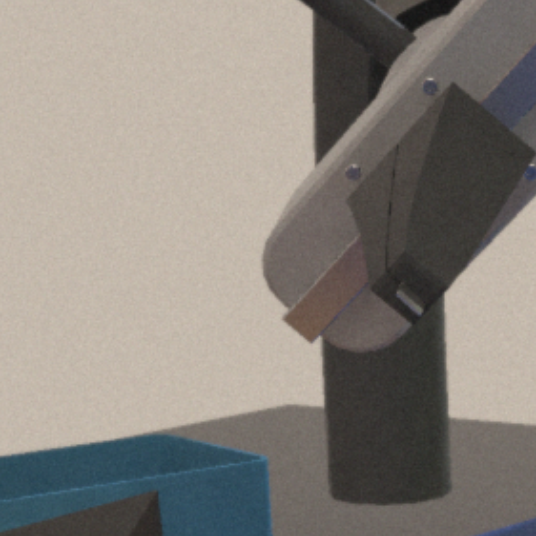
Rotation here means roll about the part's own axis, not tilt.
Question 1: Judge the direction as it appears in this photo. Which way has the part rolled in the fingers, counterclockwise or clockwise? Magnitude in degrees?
Clockwise, 0.5°
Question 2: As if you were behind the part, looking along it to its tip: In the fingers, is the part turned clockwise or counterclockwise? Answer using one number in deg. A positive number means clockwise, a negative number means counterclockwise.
-0.5
